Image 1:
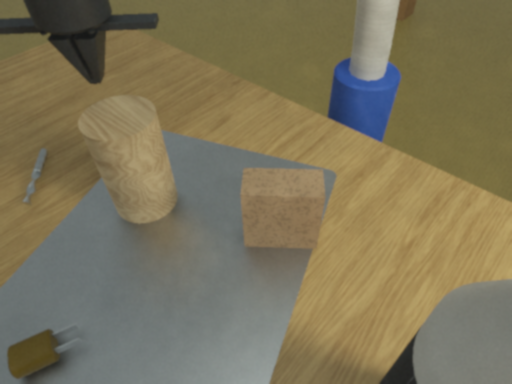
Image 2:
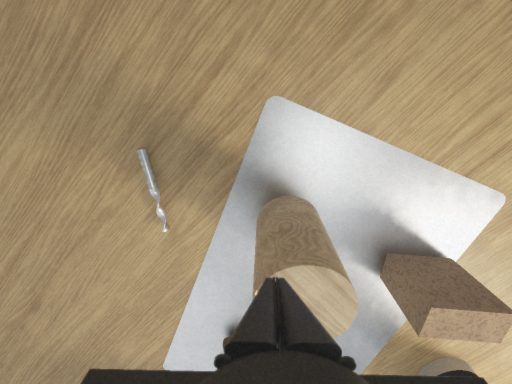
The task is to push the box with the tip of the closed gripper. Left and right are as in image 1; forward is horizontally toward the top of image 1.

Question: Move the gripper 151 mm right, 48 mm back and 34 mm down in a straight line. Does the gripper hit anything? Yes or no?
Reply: No
